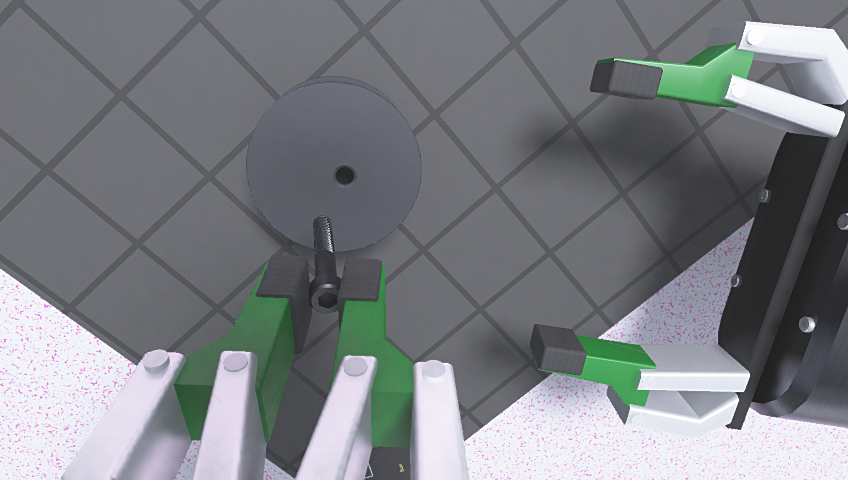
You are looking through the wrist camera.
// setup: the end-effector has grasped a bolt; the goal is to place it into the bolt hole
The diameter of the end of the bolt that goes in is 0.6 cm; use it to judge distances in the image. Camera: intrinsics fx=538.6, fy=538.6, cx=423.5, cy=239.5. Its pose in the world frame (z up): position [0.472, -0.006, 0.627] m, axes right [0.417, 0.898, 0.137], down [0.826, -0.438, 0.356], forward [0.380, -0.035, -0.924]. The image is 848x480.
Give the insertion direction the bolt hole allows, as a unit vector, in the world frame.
[0.00, 0.00, -1.00]
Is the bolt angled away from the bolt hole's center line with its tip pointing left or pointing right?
Left
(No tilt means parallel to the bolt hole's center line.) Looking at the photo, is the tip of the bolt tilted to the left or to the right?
To the left.
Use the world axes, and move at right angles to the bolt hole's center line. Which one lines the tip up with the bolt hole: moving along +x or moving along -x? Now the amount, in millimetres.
2.6 mm -x
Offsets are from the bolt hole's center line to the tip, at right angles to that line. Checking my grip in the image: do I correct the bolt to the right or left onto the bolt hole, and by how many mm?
Right, 6.6 mm
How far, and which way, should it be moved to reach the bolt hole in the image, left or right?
6.6 mm right
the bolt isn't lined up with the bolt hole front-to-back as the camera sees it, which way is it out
back, away from the camera
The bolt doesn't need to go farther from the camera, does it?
No, it doesn't.
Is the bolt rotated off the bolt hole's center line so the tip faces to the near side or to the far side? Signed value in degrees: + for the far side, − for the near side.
-10
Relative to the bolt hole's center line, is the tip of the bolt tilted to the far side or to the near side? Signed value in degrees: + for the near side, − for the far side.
10
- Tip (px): [322, 223]
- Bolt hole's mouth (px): [344, 176]
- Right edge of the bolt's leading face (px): [331, 223]
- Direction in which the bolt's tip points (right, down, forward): [-0.19, -0.52, 0.83]
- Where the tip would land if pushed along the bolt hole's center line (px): [325, 194]
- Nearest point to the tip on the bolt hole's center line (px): [344, 203]
